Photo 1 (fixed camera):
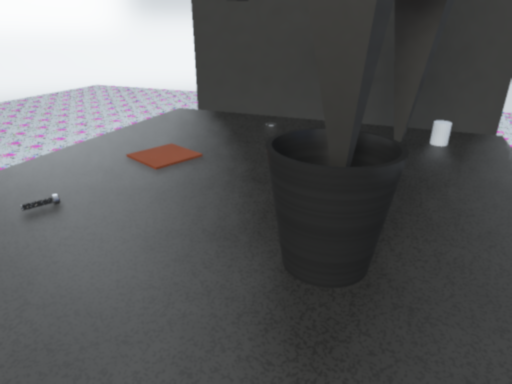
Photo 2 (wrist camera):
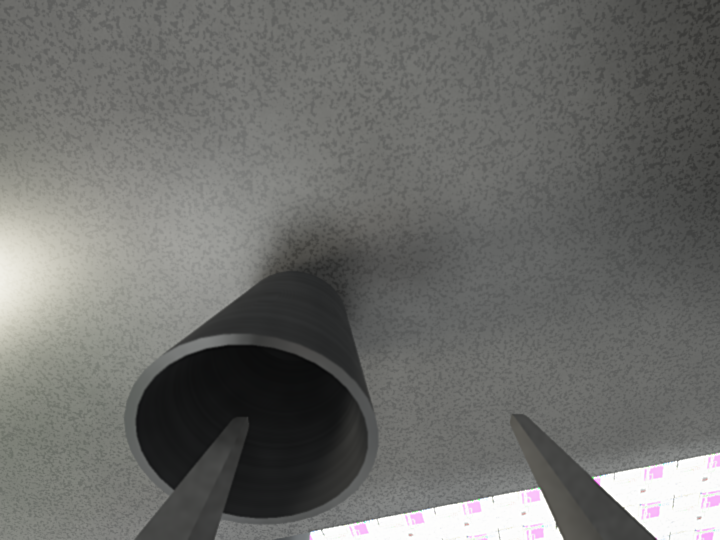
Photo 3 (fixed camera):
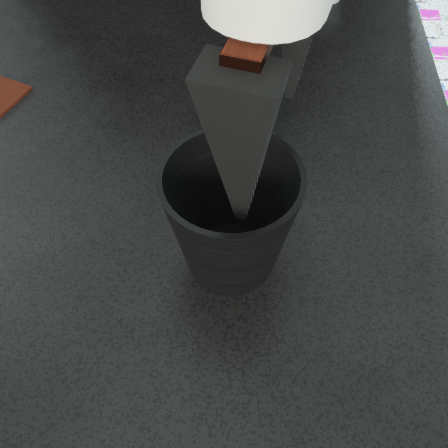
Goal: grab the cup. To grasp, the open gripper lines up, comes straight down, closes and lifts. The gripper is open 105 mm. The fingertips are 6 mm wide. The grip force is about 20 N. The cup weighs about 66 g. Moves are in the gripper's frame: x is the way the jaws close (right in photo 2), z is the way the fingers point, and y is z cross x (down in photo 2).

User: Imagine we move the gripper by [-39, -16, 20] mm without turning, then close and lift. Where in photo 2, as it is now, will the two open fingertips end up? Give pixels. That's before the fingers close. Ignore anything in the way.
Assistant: [166, 357] and [407, 355]

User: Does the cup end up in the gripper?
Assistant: Yes

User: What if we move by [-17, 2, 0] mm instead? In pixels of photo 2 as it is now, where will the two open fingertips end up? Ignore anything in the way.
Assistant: [205, 424] and [467, 421]

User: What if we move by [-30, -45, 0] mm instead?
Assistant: [145, 322] and [445, 320]
